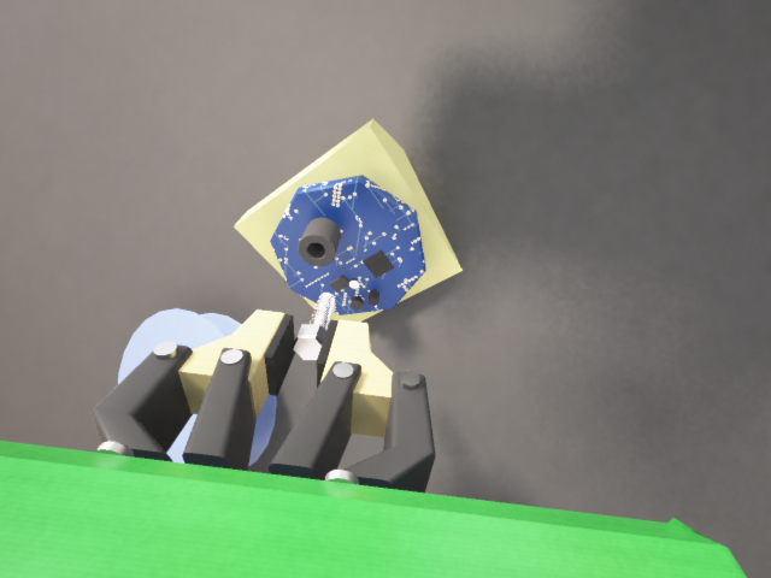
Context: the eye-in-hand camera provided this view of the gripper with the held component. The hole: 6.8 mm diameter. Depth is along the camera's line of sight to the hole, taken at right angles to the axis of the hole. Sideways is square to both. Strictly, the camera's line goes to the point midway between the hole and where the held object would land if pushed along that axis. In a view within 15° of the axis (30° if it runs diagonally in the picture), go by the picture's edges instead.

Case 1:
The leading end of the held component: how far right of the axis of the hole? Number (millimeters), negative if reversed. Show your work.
Leading end at (327, 299), hole at (316, 251)
Gap along the axis ≈ 20.9 mm
Pushed straight in, it lands at (337, 267)
Its miss has a component of 25.3 px right
Scale that way ≈ 2.63 px/mm
Offset = 25.3 / 2.63 = 9.6 mm
Answer: 9.6

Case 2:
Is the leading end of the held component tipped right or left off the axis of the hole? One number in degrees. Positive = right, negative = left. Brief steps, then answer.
Leading end at (327, 299)
20 mm back along its center line: (313, 337)
If it were straight, that would be at (315, 339)
The difference has a component of 2.8 px left
At about 3.38 px/mm, that's 2.8 / 3.38 = 0.8 mm
Its back end leans asin(0.8 / 20) = 2° that way, so its leading end points right
Answer: 2

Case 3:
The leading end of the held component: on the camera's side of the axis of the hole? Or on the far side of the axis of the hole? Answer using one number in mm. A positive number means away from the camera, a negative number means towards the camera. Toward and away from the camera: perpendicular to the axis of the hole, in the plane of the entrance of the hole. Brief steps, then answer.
Leading end at (327, 299), hole at (316, 251)
Gap along the axis ≈ 20.9 mm
Pushed straight in, it lands at (337, 267)
Its miss has a component of 8.3 px away from the camera
Scale that way ≈ 2.17 px/mm
Offset = 8.3 / 2.17 = 3.8 mm
Answer: 3.8

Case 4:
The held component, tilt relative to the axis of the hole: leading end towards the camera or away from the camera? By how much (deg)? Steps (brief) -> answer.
If it were straight, the held component would be seen about 39° from end-on
It's seen about 37° from end-on
Its back end leans 39 - 37 = 2° towards the camera, so its leading end points away from the camera
Answer: 2° away
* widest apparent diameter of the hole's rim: 18 px
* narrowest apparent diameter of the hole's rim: 15 px
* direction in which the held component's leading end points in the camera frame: [0.07, -0.54, 0.84]
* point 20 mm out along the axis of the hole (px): (304, 280)
